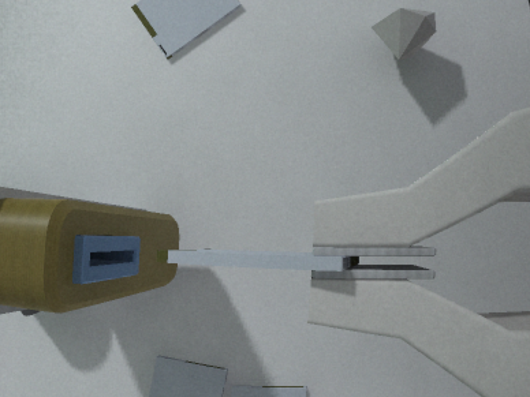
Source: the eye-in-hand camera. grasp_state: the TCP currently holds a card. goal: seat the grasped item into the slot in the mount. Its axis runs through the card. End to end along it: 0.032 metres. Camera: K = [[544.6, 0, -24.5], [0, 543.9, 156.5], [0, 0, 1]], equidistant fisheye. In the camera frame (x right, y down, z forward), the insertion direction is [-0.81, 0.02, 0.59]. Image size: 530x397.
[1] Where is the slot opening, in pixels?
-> (115, 257)
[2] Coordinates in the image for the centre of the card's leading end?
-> (185, 255)
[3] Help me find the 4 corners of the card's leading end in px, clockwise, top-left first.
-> (156, 249), (208, 249), (208, 259), (156, 262)
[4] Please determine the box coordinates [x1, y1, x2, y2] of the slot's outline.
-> [90, 250, 135, 266]
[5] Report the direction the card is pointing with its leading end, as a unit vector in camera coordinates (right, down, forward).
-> [-0.69, 0.05, 0.72]
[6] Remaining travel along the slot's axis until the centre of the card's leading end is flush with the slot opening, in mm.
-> 15 mm
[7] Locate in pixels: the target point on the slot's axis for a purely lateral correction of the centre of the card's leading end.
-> (186, 261)
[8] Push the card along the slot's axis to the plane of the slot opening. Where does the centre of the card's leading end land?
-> (114, 251)
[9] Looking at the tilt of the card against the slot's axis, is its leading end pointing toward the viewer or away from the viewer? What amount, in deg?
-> 10° away
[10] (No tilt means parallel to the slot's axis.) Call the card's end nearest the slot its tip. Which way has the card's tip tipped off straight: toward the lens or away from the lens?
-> Away from the lens, by 10°.
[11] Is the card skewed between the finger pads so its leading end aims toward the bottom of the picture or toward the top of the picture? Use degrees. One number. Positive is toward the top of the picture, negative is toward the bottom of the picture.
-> 0
